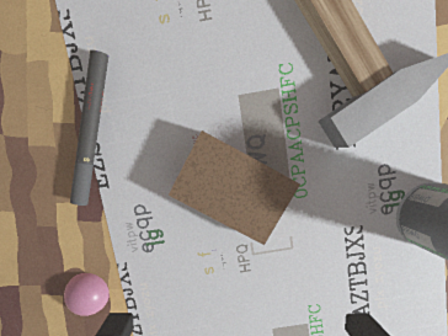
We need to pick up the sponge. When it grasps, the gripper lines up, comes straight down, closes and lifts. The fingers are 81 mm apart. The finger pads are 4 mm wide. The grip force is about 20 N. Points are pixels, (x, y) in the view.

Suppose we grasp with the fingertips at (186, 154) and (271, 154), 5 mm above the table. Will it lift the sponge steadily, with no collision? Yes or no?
No
